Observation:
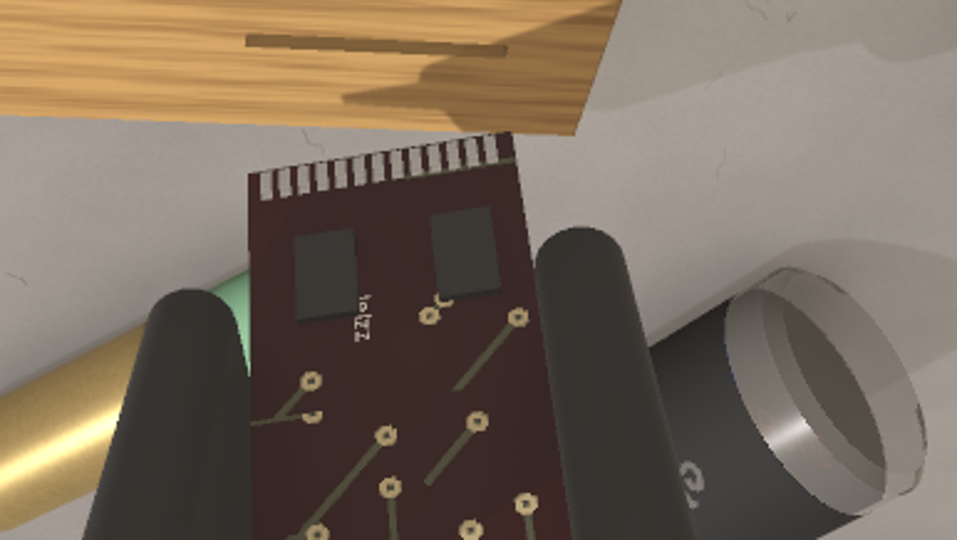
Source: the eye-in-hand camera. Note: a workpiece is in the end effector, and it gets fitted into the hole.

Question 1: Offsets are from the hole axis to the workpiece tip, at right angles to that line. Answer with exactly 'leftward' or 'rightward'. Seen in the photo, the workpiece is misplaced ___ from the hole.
leftward
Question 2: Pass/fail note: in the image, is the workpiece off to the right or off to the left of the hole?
Off to the left
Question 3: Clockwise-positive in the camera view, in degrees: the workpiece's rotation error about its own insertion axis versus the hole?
-18°
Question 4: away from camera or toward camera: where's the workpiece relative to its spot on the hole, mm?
away from camera, 4.1 mm
